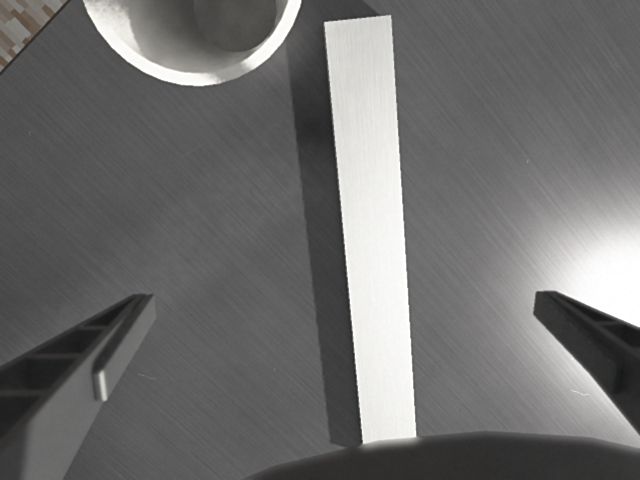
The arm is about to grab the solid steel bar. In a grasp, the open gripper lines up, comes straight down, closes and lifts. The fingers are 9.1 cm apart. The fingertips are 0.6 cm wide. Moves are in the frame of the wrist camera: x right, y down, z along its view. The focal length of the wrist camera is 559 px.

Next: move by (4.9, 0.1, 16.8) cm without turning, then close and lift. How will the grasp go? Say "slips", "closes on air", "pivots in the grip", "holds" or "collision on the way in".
holds

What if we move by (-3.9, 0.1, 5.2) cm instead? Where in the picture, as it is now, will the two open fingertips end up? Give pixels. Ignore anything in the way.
(83, 289) and (356, 287)

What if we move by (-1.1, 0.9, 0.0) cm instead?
(111, 342) and (489, 338)
